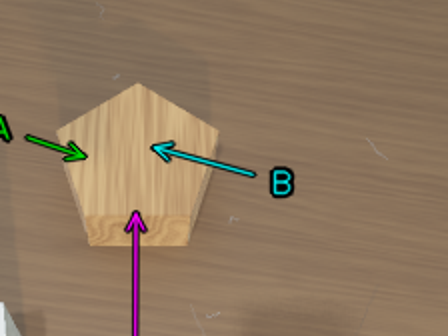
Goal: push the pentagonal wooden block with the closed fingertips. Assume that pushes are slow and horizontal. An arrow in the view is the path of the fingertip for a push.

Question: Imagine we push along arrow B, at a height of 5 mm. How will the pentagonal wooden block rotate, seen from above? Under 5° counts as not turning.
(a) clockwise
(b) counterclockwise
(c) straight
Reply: b
